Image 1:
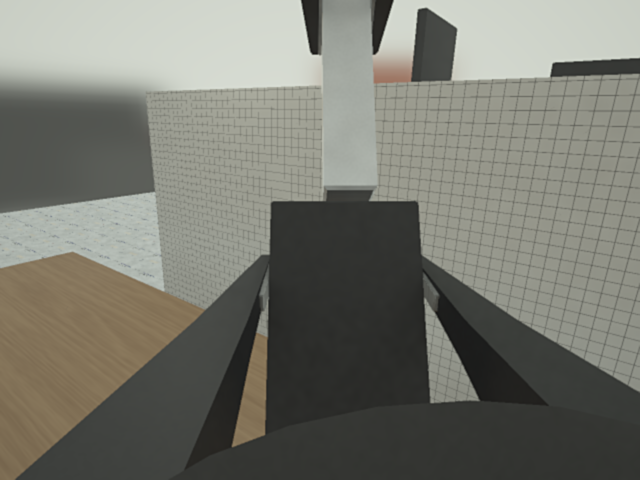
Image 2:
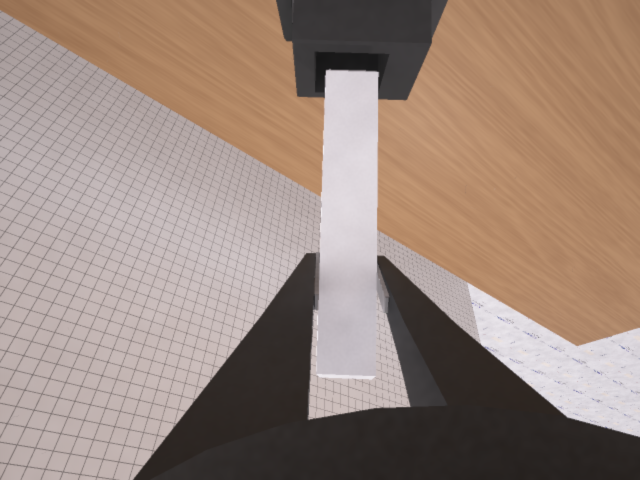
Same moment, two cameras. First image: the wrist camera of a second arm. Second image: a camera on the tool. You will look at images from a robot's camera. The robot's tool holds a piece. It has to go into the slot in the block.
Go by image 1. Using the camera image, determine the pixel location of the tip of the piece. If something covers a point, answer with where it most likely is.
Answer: (348, 197)
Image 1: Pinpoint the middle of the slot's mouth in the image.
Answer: (348, 215)
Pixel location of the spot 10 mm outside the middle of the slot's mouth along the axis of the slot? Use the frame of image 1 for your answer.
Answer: (347, 185)
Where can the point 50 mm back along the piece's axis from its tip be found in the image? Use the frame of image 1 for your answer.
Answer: (345, 56)
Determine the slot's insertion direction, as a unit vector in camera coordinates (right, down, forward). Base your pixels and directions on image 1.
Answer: [0.00, 0.98, -0.21]
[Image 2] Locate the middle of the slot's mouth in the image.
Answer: (348, 74)
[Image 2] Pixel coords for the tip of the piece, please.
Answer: (349, 83)
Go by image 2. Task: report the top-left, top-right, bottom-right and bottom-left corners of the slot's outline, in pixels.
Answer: (314, 51), (389, 53), (377, 94), (314, 92)
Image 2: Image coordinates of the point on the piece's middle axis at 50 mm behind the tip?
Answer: (346, 236)
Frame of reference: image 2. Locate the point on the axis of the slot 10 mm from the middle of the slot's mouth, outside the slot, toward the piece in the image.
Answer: (348, 102)
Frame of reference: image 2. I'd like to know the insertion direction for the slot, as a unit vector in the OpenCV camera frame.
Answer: [0.04, -0.99, 0.17]
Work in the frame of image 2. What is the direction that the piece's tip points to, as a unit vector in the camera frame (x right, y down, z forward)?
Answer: [0.03, -0.99, 0.17]
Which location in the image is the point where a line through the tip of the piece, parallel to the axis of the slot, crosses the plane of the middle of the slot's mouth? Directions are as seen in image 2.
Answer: (350, 69)
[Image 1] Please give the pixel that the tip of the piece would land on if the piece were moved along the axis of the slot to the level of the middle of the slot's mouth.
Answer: (348, 213)
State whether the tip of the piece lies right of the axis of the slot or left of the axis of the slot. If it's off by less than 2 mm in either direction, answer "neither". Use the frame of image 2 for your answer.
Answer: neither
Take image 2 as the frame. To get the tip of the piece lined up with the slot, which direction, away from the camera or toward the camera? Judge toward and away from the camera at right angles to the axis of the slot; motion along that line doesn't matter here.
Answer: Away
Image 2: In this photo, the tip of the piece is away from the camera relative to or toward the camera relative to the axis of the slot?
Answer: Toward
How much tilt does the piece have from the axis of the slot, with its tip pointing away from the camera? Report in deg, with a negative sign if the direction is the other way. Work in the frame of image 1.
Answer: 0
